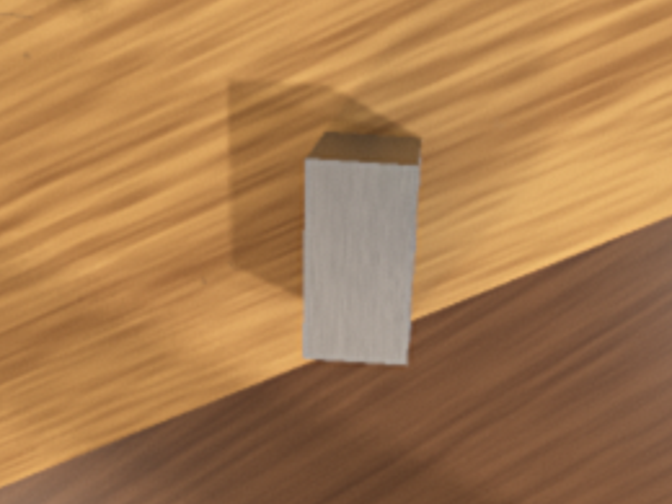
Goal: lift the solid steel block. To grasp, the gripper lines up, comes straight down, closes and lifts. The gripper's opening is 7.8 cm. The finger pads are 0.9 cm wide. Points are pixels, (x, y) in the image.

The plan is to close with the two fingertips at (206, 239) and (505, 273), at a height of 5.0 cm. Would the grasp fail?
Yes.
